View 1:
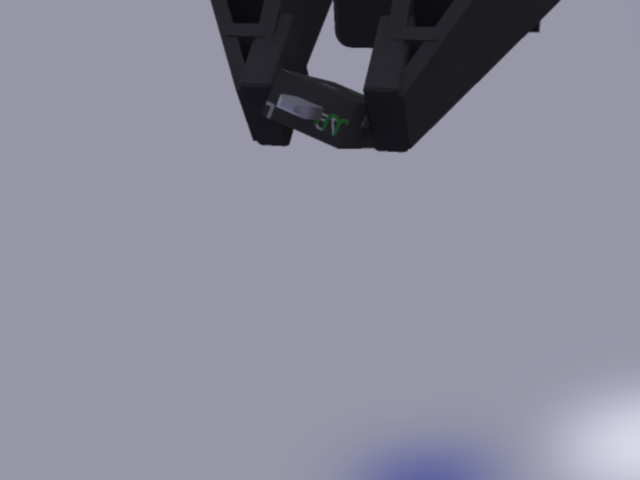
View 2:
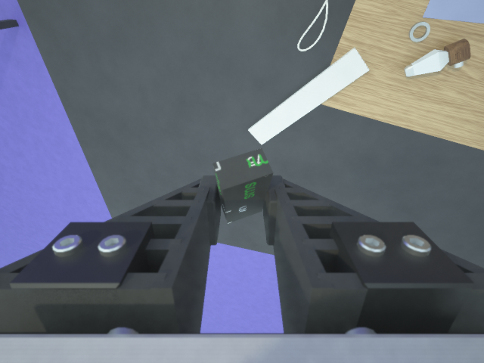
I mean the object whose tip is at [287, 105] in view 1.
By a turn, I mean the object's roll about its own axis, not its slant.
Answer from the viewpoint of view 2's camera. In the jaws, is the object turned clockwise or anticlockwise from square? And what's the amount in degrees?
20° anticlockwise
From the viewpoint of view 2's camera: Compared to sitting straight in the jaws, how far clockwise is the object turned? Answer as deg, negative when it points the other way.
-20
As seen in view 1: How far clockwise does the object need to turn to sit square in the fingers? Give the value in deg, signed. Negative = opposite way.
-20
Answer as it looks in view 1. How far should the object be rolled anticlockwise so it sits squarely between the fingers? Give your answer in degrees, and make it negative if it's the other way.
20
